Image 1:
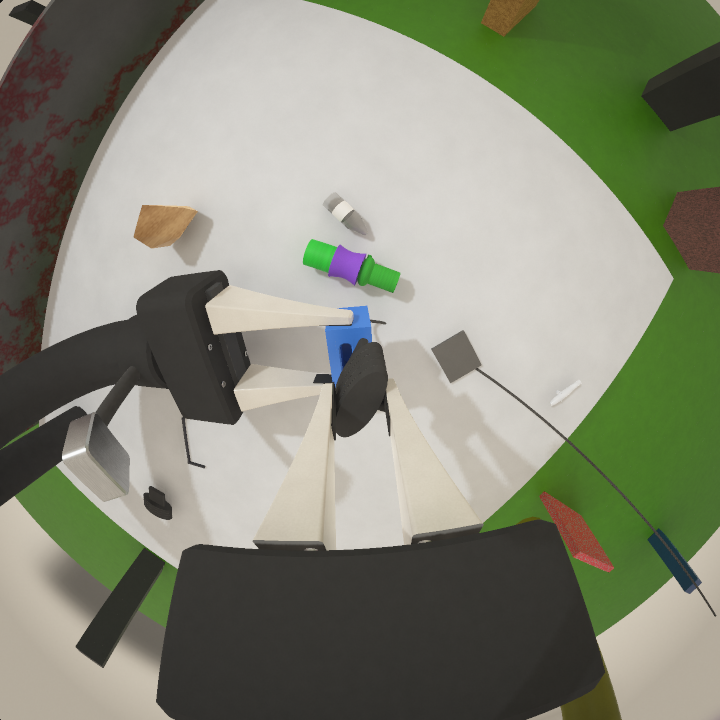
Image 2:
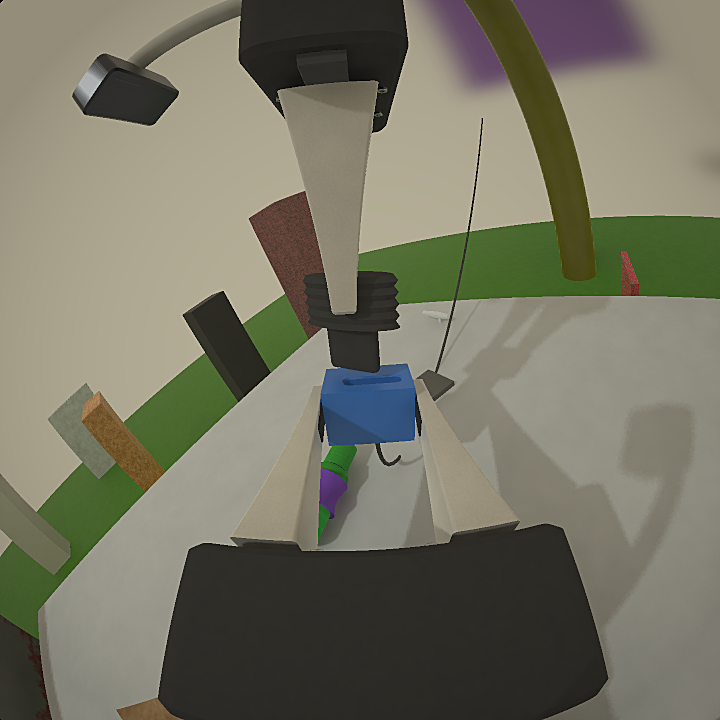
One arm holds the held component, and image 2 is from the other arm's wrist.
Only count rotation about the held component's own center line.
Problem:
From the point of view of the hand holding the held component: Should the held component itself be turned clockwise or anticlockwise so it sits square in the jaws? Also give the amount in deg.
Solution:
28.1 deg anticlockwise
